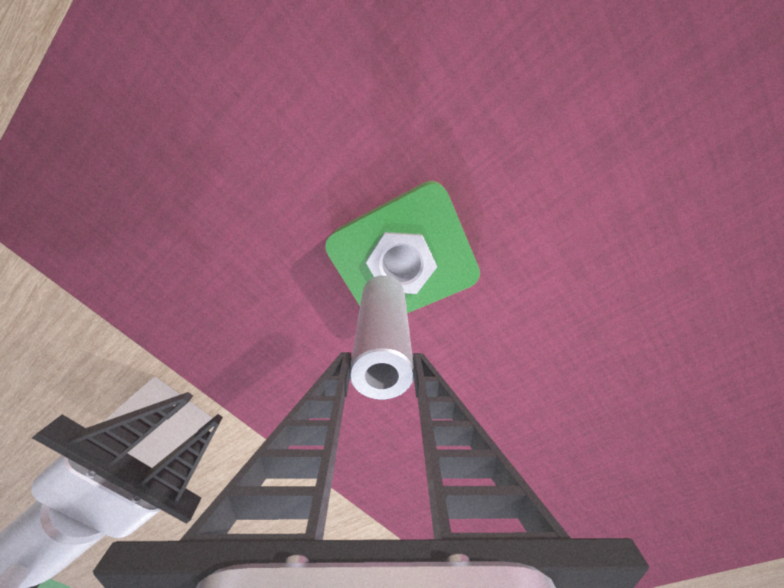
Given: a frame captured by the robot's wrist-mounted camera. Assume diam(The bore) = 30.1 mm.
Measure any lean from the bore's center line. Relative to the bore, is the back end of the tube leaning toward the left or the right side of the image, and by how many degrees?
Toward the right side, 4 degrees
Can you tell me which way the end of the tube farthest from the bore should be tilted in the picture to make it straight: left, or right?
Left
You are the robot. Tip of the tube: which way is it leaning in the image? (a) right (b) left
b
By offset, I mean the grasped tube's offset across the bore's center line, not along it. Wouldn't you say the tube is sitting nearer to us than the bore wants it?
No
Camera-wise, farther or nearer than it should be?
Farther
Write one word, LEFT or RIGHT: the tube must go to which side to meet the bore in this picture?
RIGHT
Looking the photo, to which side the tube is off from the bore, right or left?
Left
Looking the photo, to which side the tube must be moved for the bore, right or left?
Right
